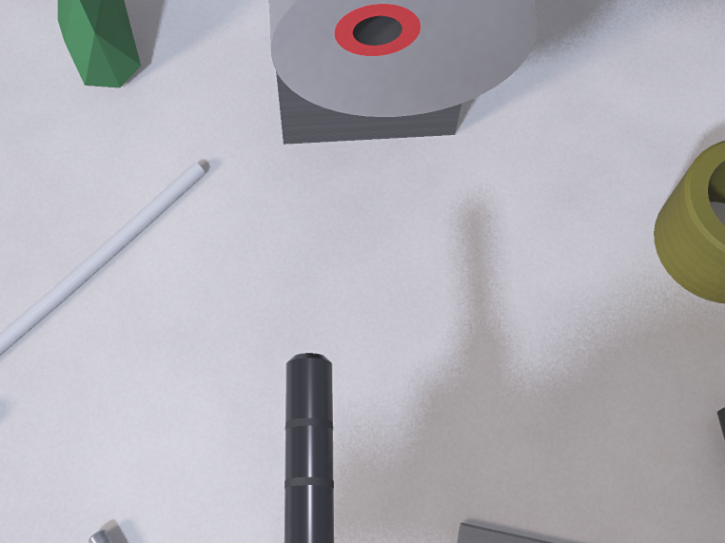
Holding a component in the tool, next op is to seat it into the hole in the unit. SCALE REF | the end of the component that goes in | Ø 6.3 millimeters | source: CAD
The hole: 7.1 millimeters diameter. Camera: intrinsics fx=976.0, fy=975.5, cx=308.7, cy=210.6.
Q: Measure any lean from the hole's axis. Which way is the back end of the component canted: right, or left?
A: It's canted left.

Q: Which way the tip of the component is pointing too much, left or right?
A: It points too much to the right.

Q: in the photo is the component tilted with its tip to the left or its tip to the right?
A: right

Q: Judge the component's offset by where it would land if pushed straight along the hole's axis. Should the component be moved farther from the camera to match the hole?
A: No

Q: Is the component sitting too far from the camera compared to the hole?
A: Yes

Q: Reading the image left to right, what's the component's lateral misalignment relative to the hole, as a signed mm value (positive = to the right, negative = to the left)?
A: -12.8 mm

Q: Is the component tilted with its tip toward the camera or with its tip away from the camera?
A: It's tilted 2° with its tip toward the camera.

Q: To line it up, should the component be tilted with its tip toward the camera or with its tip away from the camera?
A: Tilt it 2° with its tip away from the camera.
